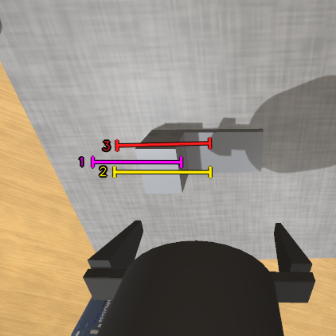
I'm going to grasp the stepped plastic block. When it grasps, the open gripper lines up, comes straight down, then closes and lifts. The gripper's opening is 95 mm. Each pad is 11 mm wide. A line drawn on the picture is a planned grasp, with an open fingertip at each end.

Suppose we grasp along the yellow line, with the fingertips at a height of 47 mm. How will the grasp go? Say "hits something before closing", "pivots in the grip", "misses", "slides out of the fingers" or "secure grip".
secure grip
